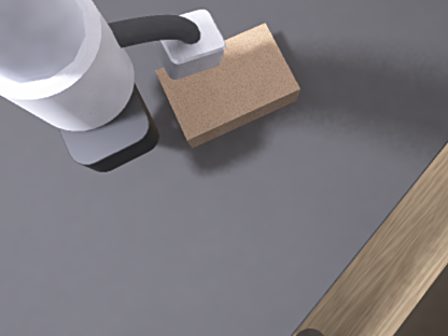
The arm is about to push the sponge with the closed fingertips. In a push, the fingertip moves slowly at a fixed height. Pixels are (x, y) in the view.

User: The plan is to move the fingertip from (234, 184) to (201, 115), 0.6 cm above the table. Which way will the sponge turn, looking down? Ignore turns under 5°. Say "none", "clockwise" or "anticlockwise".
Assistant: clockwise
